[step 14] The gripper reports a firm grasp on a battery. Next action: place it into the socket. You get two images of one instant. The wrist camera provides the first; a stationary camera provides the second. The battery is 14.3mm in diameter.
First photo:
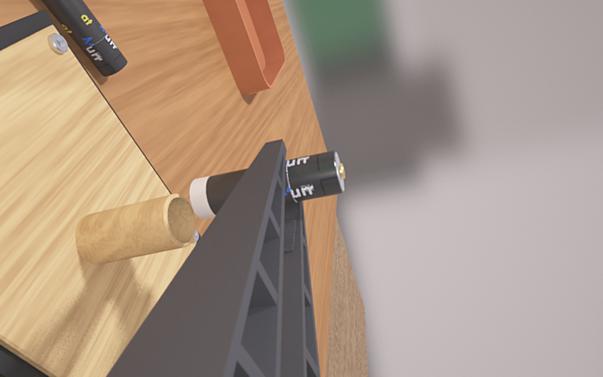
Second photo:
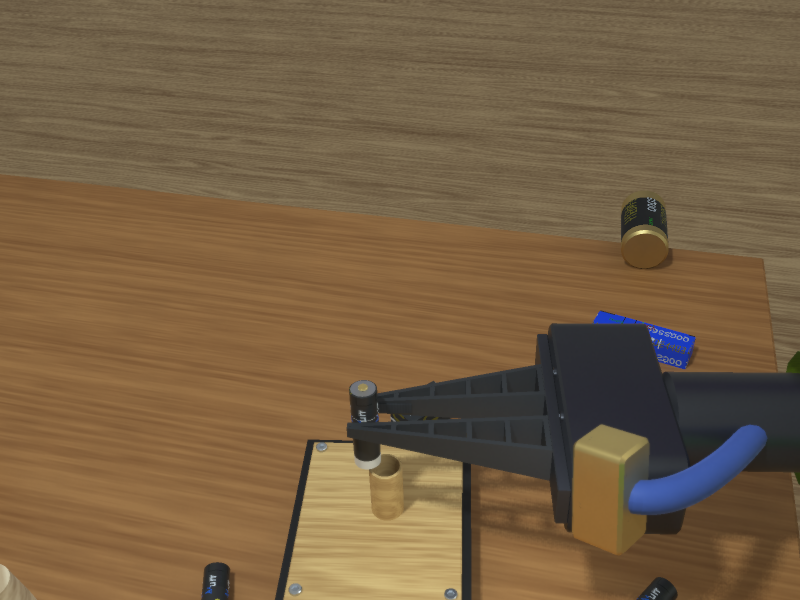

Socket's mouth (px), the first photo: (181, 220)
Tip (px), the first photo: (199, 199)
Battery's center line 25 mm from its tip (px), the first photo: (267, 185)
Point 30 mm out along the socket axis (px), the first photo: (265, 201)
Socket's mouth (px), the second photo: (385, 465)
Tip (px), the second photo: (367, 460)
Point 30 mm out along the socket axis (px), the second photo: (383, 425)
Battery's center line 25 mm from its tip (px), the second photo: (365, 425)
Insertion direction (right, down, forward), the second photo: [0.02, 0.80, 0.60]
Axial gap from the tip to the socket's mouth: 4.1 mm
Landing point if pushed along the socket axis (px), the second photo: (368, 465)
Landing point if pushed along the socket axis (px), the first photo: (189, 201)
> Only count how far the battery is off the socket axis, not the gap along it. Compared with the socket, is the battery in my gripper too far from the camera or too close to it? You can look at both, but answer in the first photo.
It's too far from the camera.
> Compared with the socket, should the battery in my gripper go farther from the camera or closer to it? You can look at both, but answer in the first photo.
It should go closer to the camera.
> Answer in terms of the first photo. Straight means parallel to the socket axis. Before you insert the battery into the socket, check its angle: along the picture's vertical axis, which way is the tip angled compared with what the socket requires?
Up
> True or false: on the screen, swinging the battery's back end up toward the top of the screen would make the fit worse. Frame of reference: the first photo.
False
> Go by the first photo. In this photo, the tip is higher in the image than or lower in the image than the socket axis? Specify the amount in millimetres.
Higher, 5.6 mm
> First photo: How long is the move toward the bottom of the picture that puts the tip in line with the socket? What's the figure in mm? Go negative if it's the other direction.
5.6
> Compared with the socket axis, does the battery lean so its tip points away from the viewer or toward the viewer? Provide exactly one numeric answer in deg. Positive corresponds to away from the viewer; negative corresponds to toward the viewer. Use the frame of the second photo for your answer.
-2
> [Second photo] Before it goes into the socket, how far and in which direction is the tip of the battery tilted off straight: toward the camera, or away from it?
2° toward the camera
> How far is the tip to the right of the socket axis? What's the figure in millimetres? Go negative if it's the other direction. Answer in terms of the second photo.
-9.2
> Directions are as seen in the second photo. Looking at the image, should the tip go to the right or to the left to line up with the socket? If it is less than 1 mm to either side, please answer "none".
Right
